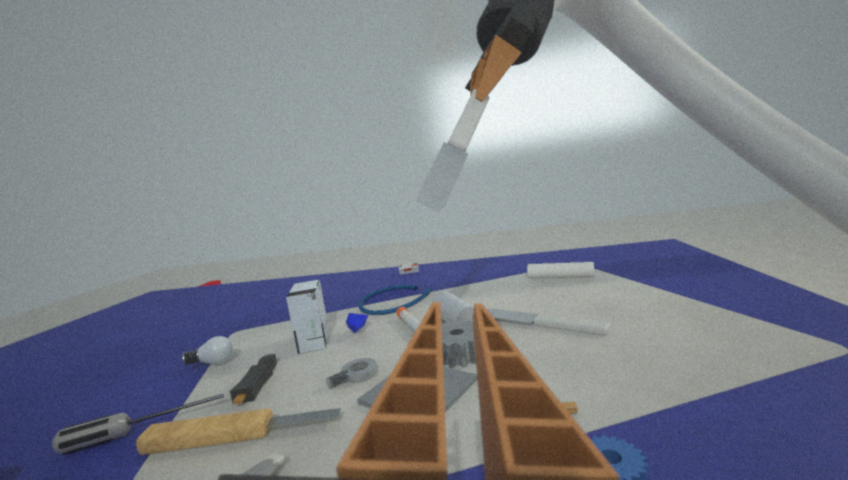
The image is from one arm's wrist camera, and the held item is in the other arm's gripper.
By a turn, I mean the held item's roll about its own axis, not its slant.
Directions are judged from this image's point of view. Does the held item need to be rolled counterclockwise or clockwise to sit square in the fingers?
clockwise

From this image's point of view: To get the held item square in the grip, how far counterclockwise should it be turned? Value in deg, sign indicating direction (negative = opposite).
-9
